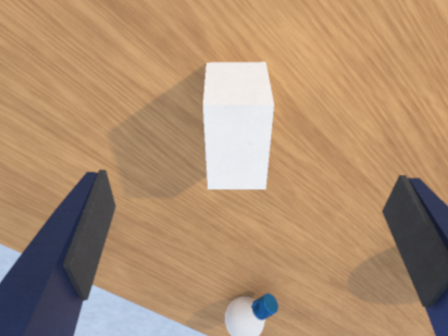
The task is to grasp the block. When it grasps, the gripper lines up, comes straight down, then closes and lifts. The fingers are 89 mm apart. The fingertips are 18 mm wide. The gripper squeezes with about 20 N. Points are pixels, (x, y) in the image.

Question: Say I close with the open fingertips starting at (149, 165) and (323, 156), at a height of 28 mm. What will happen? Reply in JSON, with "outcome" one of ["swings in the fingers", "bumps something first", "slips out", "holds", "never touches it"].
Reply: {"outcome": "holds"}
